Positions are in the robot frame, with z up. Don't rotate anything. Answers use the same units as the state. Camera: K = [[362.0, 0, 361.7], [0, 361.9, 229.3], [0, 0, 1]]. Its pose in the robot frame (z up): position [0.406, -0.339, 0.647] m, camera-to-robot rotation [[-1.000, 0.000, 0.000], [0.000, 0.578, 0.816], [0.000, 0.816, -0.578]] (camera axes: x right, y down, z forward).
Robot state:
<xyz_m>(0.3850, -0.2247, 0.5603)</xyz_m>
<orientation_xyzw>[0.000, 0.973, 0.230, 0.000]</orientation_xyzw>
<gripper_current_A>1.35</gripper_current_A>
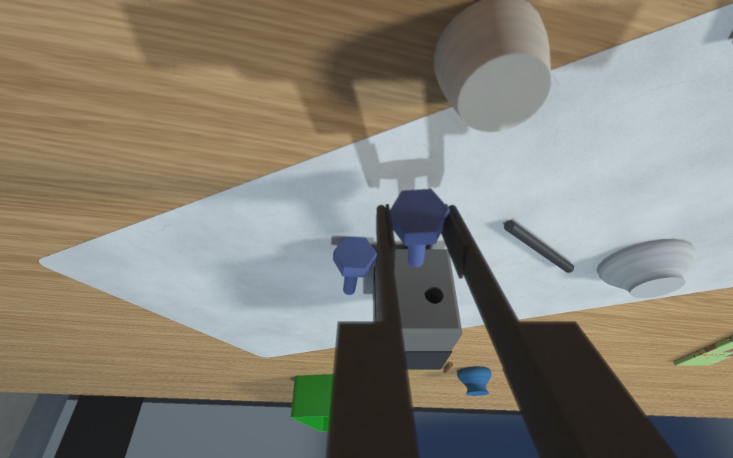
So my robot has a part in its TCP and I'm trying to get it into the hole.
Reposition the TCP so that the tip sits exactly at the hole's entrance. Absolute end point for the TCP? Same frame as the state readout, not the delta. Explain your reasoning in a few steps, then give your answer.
Now at (0.3850, -0.2247, 0.5603)
Move by (-0.0098, 0.0154, 0.0107)
x: 0.3850 - 0.0098 = 0.3752
y: -0.2247 + 0.0154 = -0.2093
z: 0.5603 + 0.0107 = 0.5710
Final answer: (0.3752, -0.2093, 0.5710)
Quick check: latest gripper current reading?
1.35 A
